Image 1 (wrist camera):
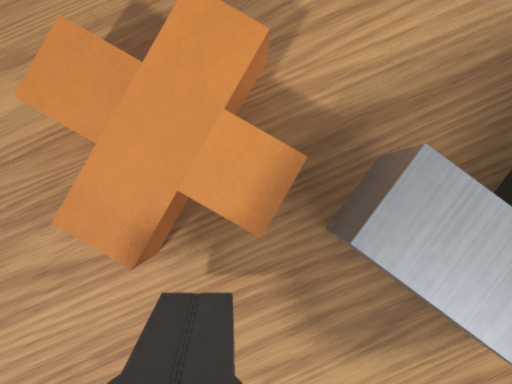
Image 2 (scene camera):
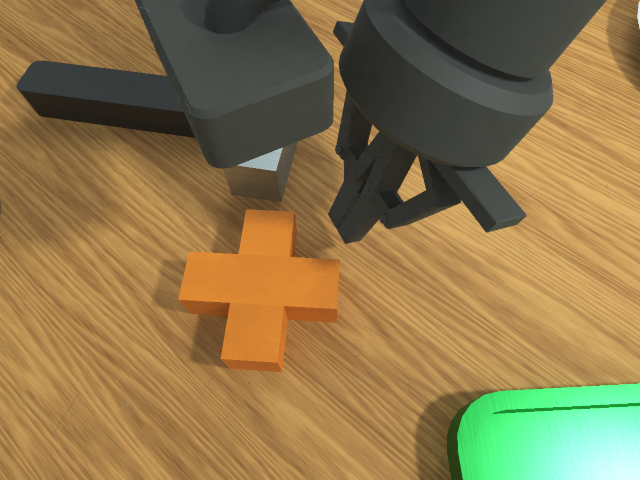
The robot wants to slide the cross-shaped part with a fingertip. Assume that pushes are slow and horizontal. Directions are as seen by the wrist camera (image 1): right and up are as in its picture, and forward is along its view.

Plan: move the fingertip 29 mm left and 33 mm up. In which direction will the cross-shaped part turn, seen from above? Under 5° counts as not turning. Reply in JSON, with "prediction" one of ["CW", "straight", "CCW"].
{"prediction": "CW"}

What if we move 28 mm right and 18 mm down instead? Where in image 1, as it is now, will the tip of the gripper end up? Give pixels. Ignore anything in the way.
(296, 370)

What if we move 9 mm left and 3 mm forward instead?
(168, 303)
